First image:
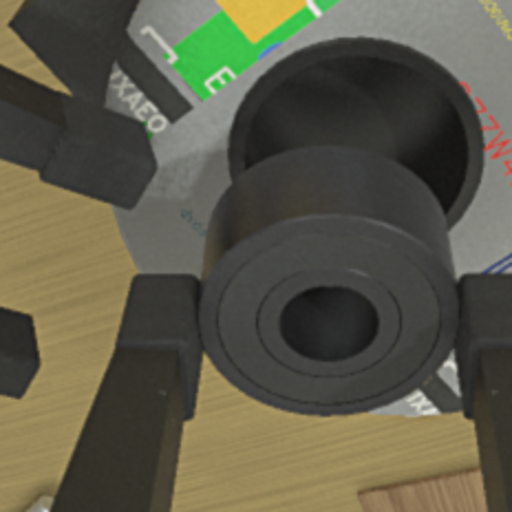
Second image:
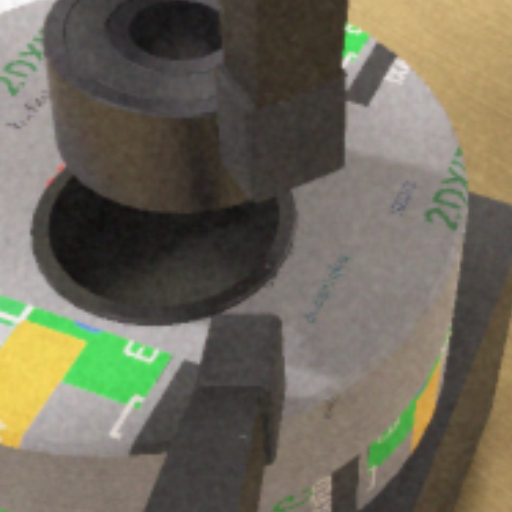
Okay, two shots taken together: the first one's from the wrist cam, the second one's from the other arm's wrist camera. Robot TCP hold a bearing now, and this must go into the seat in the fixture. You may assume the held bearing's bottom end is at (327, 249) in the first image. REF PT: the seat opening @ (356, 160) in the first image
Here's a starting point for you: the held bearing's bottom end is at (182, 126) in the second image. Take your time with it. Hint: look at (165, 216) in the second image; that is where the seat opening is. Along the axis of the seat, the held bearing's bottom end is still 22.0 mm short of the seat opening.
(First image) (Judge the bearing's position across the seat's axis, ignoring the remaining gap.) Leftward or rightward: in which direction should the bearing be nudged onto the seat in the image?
Rightward
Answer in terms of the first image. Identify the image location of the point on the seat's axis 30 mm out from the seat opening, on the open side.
(361, 262)
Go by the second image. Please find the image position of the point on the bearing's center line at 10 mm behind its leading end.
(181, 69)
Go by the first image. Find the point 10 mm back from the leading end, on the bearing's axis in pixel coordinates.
(328, 293)
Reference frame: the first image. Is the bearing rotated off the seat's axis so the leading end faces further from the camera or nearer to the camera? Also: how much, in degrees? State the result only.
5° nearer
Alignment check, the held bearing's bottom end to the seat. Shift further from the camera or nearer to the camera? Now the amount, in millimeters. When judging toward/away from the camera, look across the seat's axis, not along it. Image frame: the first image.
2.8 mm nearer
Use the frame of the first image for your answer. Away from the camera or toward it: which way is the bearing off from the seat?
away
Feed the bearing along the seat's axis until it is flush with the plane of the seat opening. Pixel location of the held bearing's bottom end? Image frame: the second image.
(195, 229)
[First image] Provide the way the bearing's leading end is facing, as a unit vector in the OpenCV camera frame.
[-0.01, -0.56, 0.83]
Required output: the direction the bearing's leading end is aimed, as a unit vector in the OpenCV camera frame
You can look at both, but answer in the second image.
[-0.11, 0.69, 0.71]
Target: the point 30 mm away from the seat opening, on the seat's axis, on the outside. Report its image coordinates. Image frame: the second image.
(143, 69)
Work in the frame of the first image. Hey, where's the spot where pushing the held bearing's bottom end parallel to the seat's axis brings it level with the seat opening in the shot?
(327, 176)
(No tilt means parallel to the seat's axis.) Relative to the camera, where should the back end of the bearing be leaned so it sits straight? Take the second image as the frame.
Toward the camera
